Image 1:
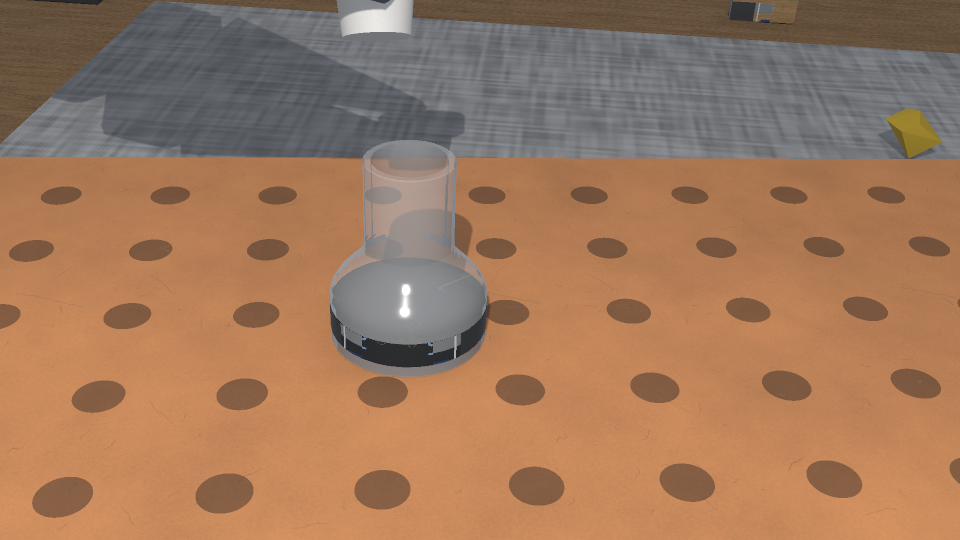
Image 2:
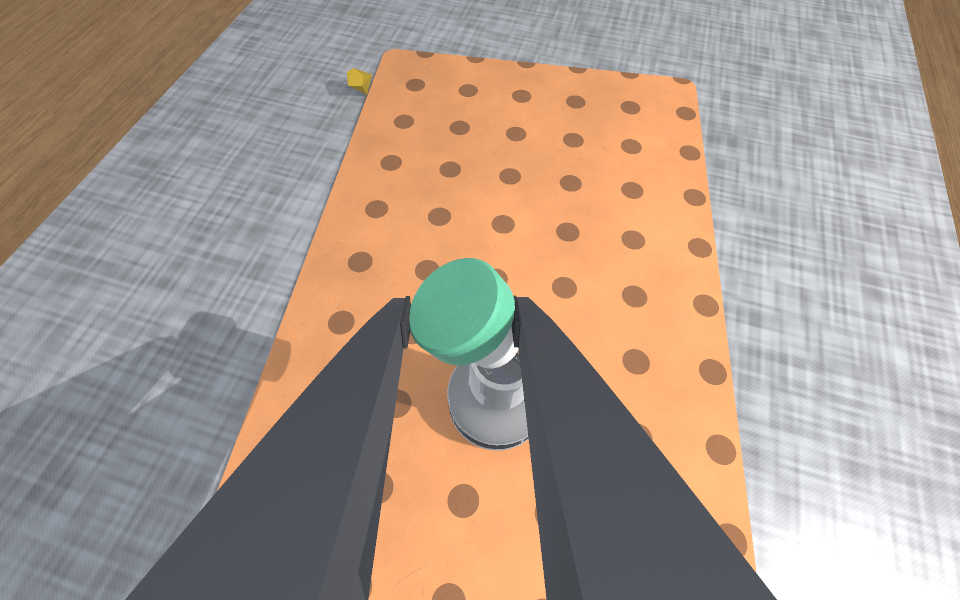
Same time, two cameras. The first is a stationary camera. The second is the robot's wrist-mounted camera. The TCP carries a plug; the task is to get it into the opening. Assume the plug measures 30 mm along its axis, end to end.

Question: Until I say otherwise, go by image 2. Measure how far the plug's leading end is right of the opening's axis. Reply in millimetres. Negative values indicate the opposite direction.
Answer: -4.1
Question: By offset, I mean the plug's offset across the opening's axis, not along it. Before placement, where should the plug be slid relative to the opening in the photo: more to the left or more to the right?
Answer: It should be slid more to the right.
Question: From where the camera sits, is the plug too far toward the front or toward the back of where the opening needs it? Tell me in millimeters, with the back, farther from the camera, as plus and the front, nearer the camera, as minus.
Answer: -9.7 mm
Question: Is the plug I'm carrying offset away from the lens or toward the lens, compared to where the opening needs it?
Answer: It's offset toward the lens.
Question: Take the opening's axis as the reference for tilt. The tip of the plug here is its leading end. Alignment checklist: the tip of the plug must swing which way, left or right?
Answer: left
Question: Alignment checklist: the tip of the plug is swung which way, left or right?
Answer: right
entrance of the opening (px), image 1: (409, 159)
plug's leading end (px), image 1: (376, 36)
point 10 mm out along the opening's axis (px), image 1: (409, 129)
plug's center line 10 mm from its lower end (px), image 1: (375, 2)
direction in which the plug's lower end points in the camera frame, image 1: [0.04, 1.00, 0.07]
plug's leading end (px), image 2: (494, 340)
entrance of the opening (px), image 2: (503, 357)
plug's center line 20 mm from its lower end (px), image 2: (467, 316)
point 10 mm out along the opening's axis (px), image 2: (504, 348)
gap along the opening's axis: 37.9 mm
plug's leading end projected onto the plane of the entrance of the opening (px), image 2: (490, 377)
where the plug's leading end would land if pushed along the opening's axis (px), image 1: (378, 153)
